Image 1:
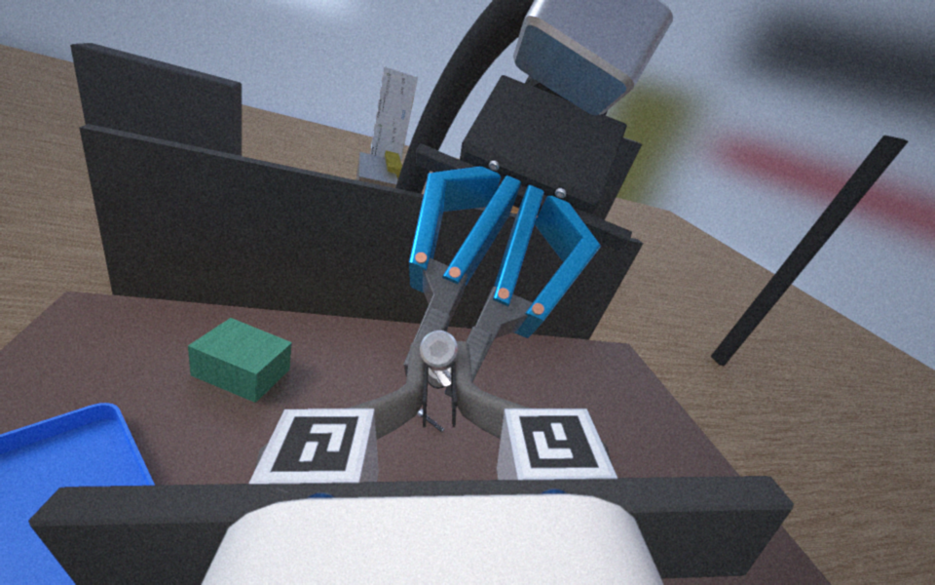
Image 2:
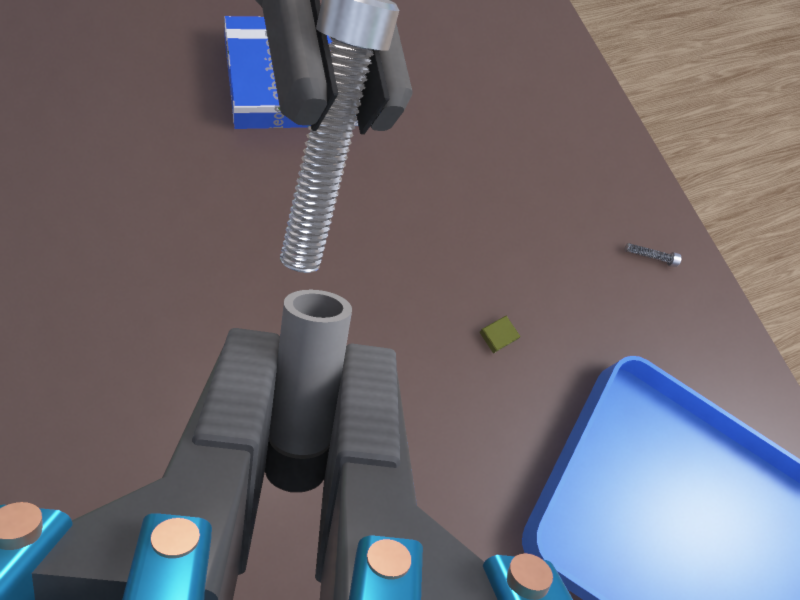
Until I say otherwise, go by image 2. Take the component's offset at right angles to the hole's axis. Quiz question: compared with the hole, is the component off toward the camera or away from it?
Away from it

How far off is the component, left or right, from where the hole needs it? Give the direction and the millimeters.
3.4 mm left

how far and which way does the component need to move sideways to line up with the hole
3.4 mm right

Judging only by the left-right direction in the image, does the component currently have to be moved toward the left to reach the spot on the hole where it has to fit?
No

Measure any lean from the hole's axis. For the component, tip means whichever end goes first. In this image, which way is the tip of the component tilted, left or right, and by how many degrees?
Left, 6 degrees

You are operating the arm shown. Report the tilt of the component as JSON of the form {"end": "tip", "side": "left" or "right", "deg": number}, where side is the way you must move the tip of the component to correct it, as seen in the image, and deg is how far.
{"end": "tip", "side": "right", "deg": 6}
